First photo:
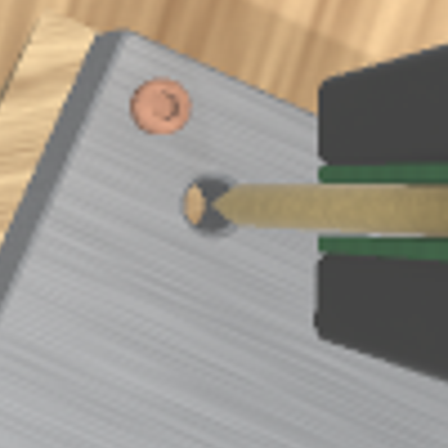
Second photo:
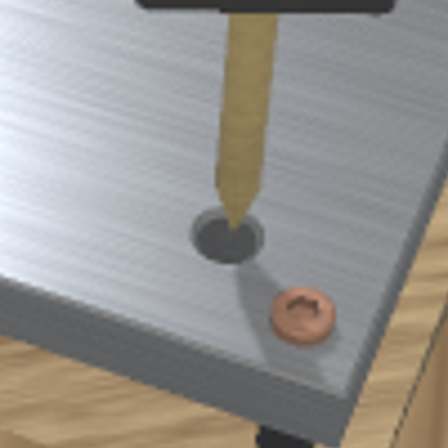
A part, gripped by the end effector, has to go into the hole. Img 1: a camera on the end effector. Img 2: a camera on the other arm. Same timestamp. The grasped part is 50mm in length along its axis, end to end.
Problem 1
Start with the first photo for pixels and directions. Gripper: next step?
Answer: It's lined up and straight, so slide it straight in.
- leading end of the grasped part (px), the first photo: (215, 204)
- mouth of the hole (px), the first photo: (214, 205)
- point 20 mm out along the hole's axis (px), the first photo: (328, 207)
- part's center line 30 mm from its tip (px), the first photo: (400, 209)
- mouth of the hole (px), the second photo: (227, 235)
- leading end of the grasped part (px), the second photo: (233, 227)
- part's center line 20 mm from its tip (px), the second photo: (249, 59)
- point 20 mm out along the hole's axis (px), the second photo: (242, 69)
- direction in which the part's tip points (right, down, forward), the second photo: [0.03, 0.66, 0.75]
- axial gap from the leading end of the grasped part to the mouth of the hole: 1.1 mm
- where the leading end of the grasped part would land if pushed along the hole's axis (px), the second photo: (232, 235)
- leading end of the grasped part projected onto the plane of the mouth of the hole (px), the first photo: (209, 204)
